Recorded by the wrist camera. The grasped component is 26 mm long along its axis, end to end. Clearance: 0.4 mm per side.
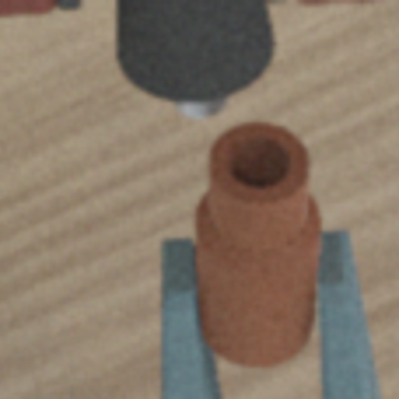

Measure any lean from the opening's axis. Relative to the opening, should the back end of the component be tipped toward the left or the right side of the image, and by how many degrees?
Toward the right side, 3.4 degrees
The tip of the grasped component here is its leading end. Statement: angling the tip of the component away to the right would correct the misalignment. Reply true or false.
false
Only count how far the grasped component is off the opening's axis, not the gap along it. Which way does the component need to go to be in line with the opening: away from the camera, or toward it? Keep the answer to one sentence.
It needs to go toward the camera.
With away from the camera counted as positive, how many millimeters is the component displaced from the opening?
3.3 mm
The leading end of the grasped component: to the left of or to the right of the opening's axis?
Left
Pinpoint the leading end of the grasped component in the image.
(200, 98)
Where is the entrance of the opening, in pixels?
(259, 162)
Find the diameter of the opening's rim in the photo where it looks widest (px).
65 px
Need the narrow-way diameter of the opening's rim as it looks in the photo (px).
52 px
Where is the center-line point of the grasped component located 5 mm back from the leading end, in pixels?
(195, 49)
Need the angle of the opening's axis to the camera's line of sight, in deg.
43.7°
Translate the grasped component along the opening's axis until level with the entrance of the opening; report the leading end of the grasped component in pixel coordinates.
(202, 134)
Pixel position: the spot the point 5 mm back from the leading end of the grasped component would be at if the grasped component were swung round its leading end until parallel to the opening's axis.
(199, 52)
